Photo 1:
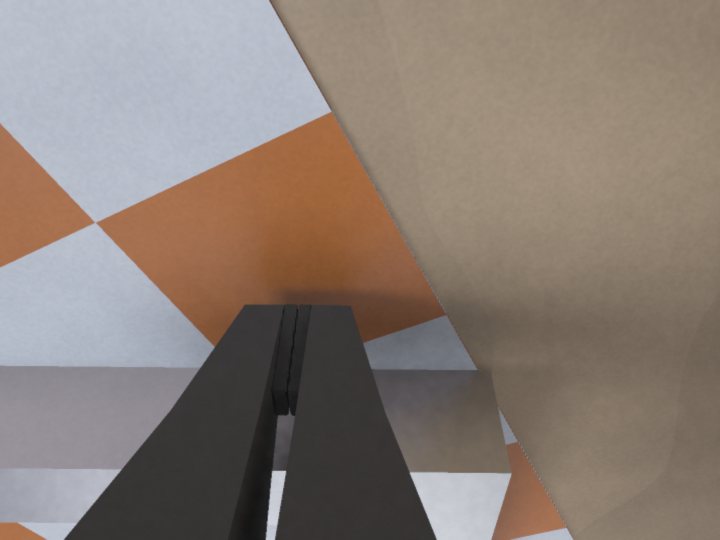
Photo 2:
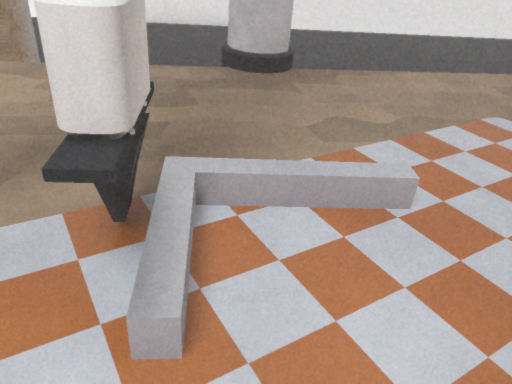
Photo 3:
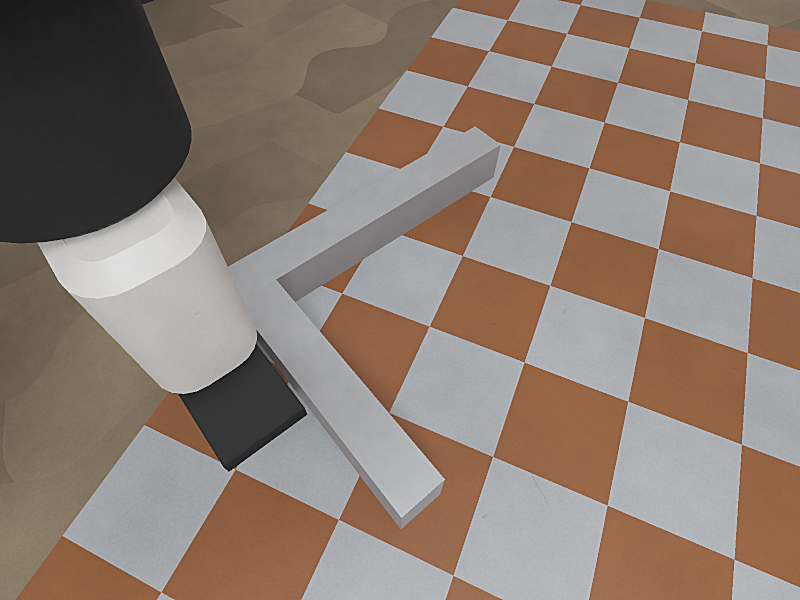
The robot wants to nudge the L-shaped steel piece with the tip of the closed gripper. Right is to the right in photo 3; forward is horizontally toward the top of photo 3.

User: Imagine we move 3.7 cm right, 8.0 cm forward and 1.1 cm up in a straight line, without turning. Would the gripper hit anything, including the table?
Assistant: Yes
